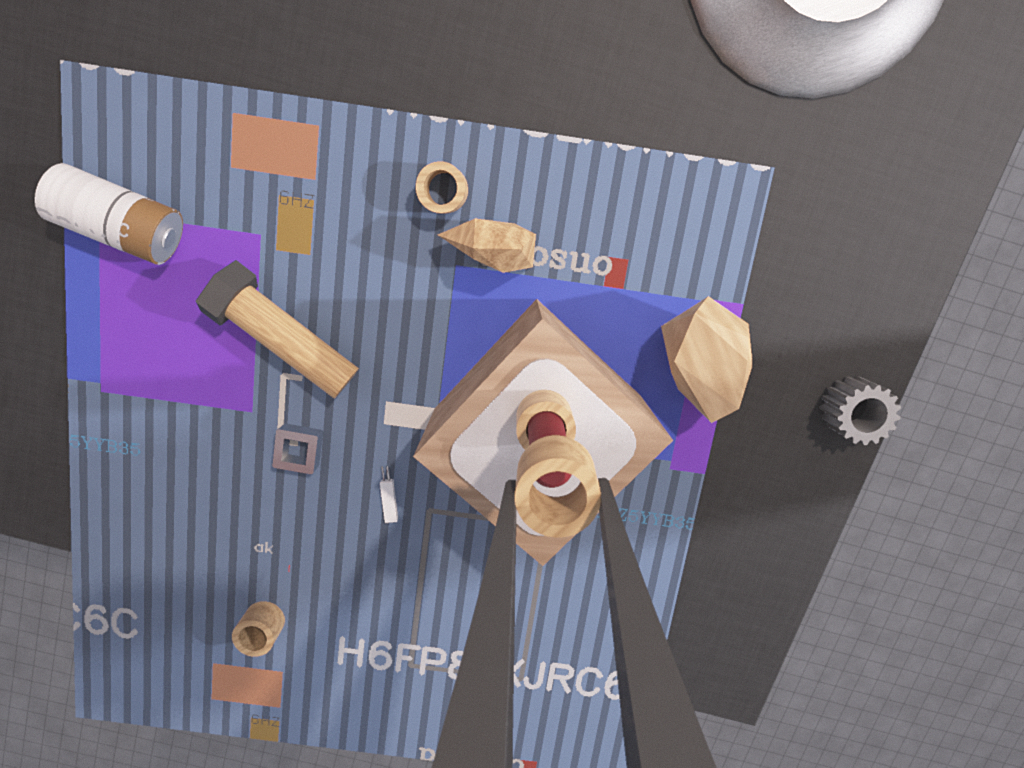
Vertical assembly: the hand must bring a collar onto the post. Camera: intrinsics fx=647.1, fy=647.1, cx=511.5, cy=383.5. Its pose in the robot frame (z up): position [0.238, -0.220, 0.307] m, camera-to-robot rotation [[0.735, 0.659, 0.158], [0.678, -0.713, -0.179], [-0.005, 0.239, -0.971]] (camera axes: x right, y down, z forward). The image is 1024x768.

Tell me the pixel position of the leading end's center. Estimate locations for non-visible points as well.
(555, 471)
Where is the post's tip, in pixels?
(552, 470)
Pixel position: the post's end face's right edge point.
(567, 468)
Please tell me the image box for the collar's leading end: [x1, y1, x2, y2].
[517, 435, 594, 507]
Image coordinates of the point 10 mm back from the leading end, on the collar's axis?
(556, 486)
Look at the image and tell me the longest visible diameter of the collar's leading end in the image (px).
77
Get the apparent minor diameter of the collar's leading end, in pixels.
72
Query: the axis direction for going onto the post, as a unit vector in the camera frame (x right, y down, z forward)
[0.00, -0.24, 0.97]
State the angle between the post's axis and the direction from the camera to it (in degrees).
22
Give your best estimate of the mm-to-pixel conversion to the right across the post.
3.4
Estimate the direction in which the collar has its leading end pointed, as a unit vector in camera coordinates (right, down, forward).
[0.04, -0.25, 0.97]
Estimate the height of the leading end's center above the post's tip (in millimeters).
14.3
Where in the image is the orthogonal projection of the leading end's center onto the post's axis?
(555, 489)
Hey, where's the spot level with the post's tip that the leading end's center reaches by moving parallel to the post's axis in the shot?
(552, 453)
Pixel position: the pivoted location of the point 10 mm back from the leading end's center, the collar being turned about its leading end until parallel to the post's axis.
(558, 486)
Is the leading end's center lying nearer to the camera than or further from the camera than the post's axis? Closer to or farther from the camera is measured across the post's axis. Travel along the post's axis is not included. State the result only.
nearer
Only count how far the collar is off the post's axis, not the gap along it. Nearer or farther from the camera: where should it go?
farther
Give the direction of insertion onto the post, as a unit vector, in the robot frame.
[0.00, 0.00, -1.00]
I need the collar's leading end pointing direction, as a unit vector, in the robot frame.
[0.02, 0.03, -1.00]
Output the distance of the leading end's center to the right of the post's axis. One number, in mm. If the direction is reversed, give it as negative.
0.9
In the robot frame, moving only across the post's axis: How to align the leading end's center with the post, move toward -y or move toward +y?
-y
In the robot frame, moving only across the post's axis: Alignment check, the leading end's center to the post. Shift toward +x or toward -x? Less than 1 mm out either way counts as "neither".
+x
